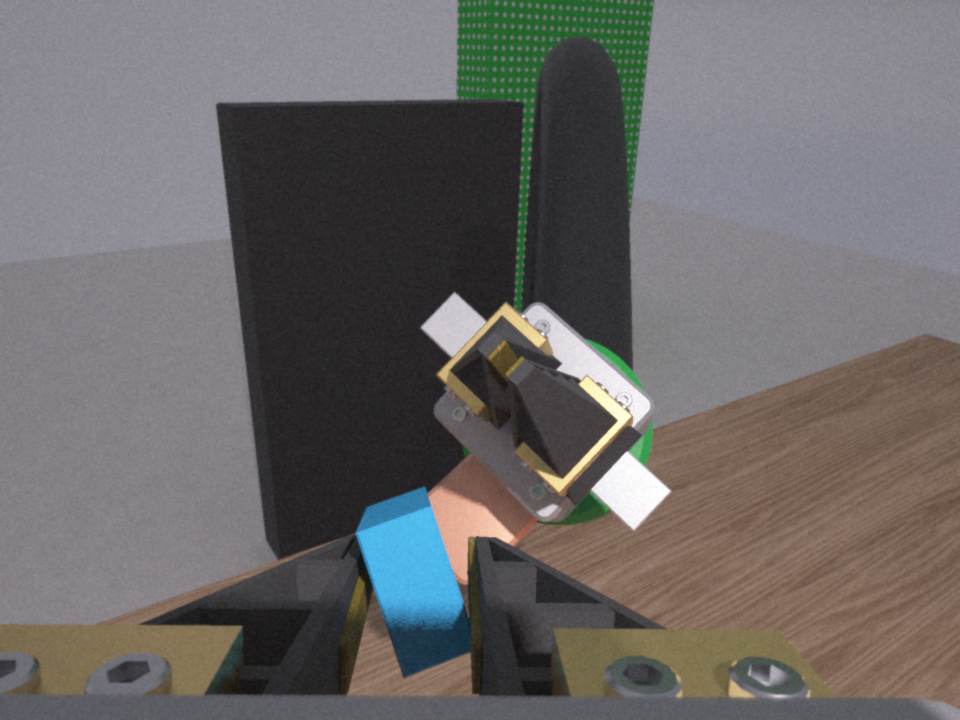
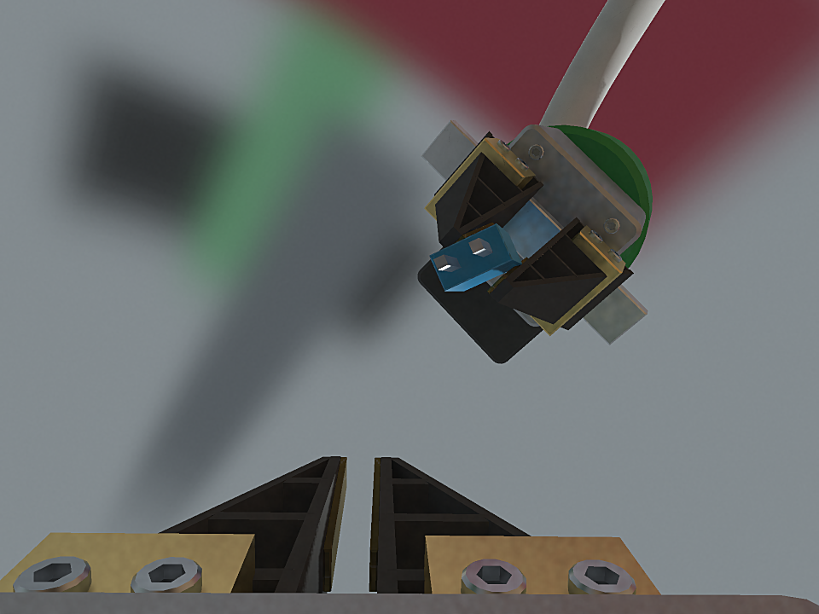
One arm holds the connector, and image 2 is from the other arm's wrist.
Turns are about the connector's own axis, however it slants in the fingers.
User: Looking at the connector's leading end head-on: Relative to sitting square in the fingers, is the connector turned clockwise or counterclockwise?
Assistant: clockwise
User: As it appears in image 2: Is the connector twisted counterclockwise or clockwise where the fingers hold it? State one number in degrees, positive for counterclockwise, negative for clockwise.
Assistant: -20
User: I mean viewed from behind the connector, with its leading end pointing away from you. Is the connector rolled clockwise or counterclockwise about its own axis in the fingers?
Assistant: counterclockwise
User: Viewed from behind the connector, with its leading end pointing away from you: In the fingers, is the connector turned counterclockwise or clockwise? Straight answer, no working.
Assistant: counterclockwise
